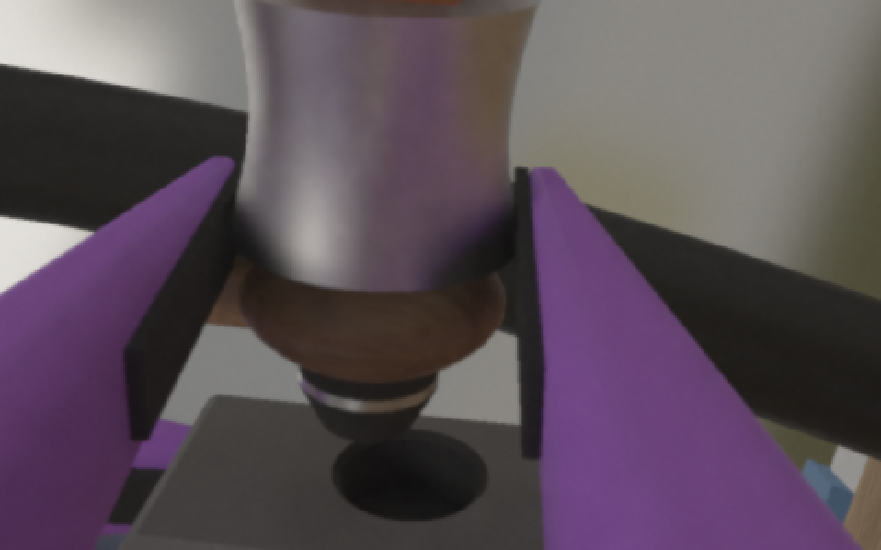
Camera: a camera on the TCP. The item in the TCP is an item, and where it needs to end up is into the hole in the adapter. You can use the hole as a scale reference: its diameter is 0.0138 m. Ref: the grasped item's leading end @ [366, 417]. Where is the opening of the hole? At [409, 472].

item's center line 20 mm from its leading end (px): [375, 222]
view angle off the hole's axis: 56 deg
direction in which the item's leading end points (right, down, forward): [-0.05, 0.96, 0.28]
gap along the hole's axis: 6.3 mm
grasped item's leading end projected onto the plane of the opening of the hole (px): [366, 472]
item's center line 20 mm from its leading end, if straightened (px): [368, 224]
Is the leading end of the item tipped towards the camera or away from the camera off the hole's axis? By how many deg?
1 deg towards
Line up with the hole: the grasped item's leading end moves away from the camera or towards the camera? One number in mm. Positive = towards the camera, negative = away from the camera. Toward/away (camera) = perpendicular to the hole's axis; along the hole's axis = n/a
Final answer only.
-0.2
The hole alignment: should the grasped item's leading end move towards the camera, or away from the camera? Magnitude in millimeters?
0.2 mm away
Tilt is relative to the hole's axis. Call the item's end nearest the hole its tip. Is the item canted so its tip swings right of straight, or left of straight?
Left
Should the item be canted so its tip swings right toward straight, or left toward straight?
Right
